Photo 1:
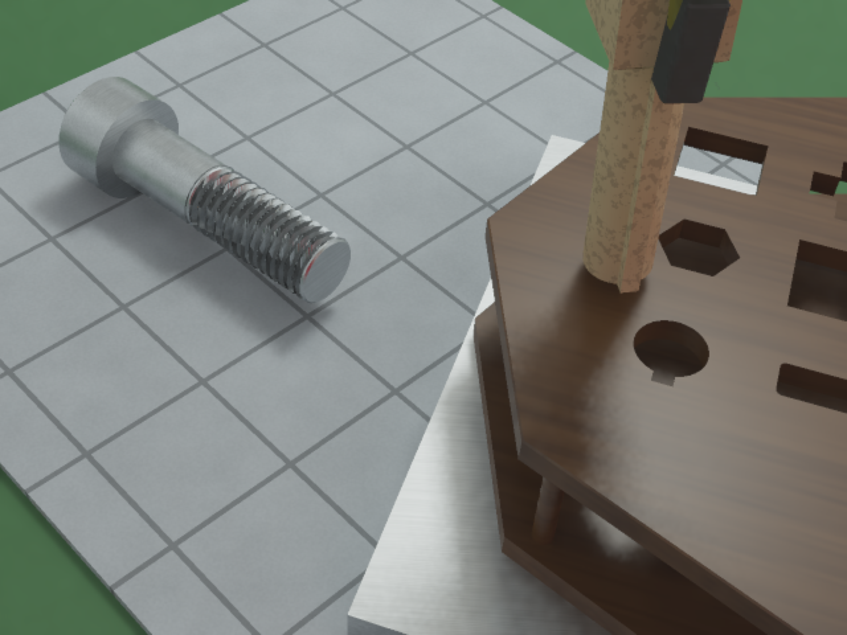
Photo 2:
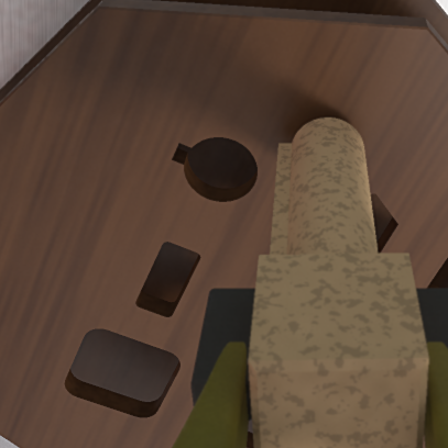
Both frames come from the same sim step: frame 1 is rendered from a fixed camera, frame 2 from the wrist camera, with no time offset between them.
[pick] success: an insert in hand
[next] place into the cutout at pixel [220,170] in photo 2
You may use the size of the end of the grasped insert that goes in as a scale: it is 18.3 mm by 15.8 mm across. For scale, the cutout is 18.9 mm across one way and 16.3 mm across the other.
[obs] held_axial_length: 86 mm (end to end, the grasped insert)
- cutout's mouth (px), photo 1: [671, 348]
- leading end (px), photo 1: [617, 262]
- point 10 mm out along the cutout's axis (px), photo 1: [680, 316]
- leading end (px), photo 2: [327, 149]
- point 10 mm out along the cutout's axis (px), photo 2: [215, 192]
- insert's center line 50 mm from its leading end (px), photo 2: [332, 277]
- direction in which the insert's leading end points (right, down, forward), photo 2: [-0.03, -0.50, 0.86]
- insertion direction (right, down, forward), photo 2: [-0.01, -0.54, 0.84]
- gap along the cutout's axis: 3.0 mm
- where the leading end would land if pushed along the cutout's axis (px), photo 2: [327, 143]
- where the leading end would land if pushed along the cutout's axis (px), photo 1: [615, 272]
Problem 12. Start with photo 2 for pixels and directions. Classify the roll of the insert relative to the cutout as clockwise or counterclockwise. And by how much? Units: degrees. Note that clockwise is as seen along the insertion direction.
counterclockwise, 26°
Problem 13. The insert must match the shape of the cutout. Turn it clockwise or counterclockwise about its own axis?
clockwise
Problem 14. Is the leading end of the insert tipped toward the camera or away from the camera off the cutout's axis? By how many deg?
away, 3°
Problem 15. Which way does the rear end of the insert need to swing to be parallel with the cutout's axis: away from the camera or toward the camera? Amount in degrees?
away, 3°
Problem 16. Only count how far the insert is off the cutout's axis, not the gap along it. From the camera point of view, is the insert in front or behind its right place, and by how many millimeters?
In front, 9.8 mm
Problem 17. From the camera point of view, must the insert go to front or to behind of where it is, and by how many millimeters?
To behind, 9.8 mm
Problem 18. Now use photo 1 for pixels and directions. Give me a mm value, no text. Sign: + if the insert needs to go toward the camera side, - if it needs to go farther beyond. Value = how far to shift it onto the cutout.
18.6
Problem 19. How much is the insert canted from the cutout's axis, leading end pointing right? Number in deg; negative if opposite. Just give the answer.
3
